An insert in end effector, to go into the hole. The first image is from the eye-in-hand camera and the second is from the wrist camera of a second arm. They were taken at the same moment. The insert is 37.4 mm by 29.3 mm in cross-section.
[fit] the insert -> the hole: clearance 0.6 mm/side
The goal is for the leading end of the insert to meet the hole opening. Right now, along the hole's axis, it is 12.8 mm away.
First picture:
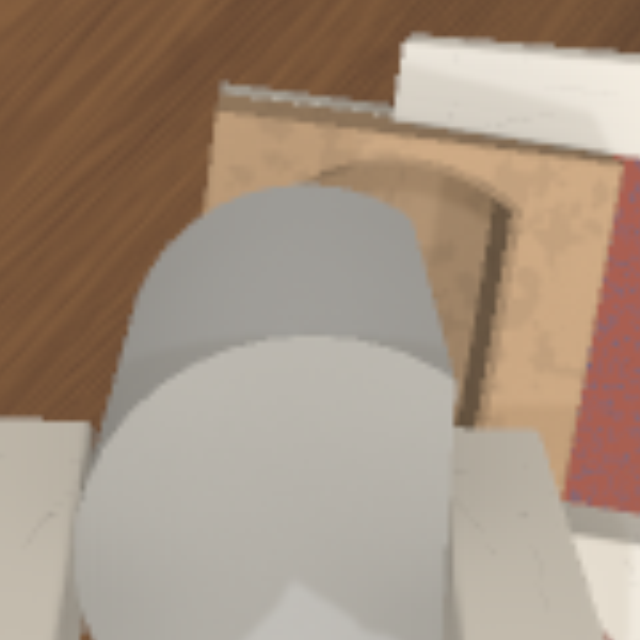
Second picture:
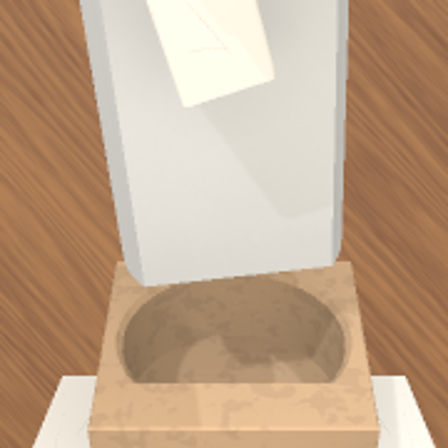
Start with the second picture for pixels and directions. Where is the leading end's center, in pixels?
(231, 240)
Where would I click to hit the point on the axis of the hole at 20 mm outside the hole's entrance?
(233, 237)
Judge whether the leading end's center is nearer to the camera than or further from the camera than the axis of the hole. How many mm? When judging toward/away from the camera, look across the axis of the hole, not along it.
Further, 10.0 mm
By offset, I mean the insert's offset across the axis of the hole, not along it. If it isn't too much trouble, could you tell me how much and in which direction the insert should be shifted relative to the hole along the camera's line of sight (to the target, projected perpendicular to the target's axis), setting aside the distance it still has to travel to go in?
10.0 mm toward the camera
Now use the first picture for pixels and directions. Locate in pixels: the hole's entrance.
(391, 337)
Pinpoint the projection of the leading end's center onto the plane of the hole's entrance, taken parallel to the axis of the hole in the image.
(302, 330)
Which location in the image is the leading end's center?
(304, 358)
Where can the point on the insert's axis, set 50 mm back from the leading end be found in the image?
(310, 549)
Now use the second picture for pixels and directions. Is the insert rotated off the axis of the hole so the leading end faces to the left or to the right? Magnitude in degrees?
Right, 3 deg
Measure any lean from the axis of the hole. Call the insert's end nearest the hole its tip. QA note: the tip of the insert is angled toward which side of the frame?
Right
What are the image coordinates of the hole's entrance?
(233, 335)
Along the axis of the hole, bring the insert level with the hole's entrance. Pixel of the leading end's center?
(231, 300)
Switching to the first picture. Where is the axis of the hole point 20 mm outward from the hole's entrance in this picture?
(403, 385)
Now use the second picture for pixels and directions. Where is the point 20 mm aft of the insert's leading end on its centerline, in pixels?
(224, 132)
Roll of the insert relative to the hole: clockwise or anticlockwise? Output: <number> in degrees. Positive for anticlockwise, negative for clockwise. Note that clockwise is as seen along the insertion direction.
6
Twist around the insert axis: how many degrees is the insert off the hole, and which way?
6°, counterclockwise
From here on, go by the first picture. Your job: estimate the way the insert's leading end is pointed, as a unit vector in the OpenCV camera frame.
[0.00, -0.34, 0.94]
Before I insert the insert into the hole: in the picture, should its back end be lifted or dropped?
Lifted
